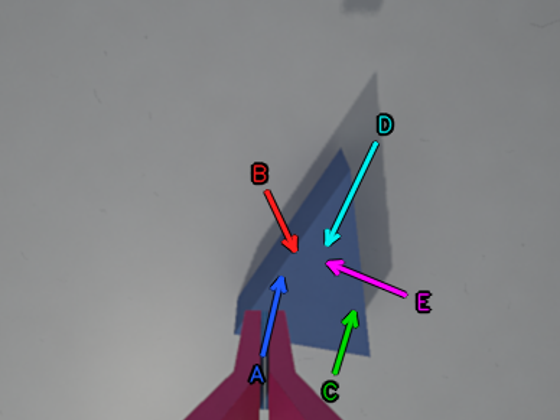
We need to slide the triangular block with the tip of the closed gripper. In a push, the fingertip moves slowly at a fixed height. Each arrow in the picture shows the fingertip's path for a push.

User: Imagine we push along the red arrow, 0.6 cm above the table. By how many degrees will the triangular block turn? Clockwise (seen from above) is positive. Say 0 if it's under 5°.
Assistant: 0
